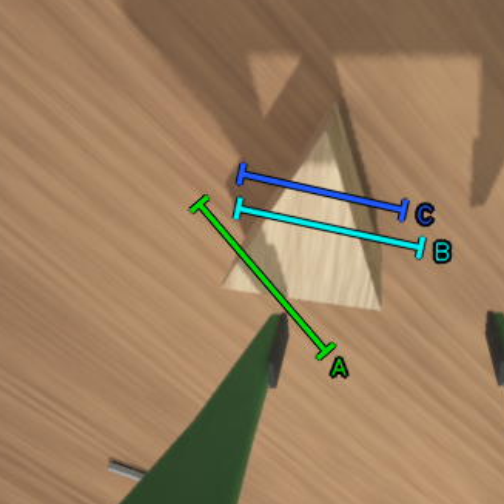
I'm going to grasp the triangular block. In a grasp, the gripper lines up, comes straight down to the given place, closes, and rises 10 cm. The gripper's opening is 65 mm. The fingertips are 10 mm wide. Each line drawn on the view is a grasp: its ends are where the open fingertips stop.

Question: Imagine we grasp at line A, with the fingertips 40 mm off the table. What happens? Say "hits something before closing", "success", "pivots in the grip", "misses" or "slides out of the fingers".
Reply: misses
